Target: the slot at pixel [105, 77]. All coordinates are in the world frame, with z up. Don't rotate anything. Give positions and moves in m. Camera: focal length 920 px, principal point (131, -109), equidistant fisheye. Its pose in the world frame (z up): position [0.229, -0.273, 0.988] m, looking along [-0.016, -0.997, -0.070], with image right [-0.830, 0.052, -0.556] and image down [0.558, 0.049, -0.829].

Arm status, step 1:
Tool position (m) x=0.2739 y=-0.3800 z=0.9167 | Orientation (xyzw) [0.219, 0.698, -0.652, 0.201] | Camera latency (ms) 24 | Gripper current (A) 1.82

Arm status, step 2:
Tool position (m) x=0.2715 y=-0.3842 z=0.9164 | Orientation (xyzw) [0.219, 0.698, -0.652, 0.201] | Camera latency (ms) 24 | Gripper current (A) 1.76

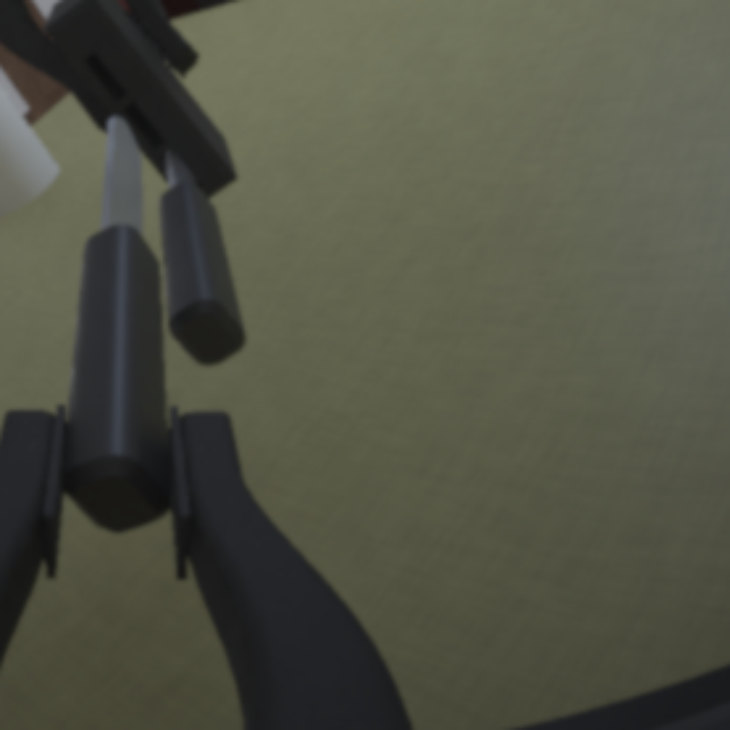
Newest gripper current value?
1.76 A
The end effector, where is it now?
x=0.2715 y=-0.3842 z=0.9164
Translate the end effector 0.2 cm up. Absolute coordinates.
x=0.2715 y=-0.3842 z=0.9184
